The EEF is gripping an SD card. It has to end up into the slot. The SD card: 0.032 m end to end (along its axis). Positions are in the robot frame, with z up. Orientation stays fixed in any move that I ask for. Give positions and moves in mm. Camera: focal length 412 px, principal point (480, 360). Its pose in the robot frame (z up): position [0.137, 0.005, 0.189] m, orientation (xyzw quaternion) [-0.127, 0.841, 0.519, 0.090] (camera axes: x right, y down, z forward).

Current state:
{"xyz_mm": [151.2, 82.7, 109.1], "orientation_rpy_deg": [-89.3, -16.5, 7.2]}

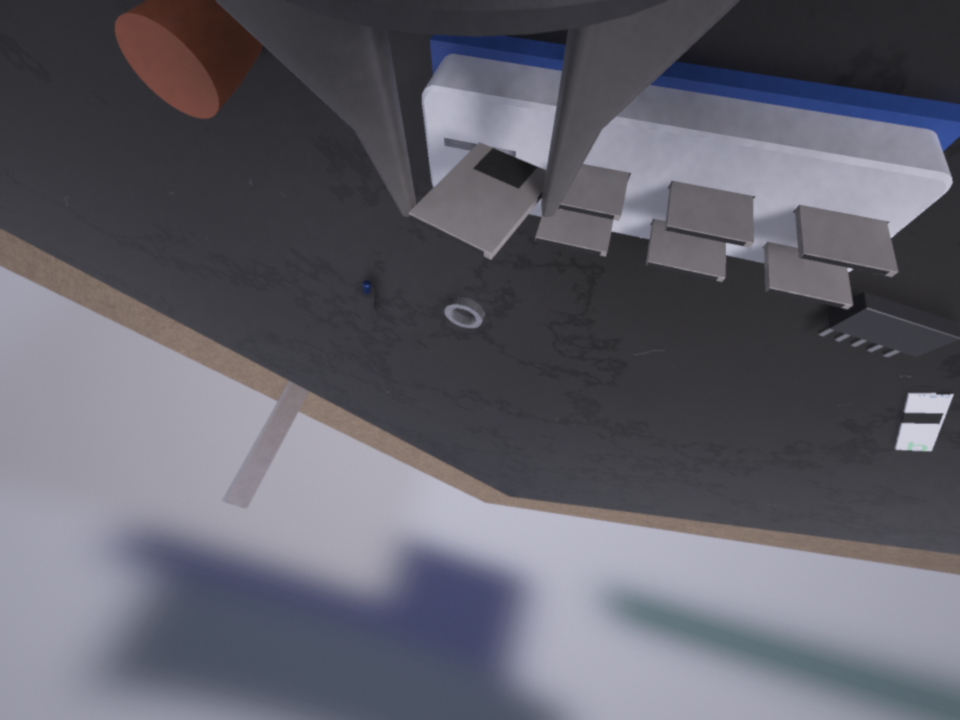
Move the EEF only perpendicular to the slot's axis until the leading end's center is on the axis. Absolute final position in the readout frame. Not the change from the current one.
[166.6, 100.3, 109.1]

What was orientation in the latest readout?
[-89.3, -16.5, 7.2]
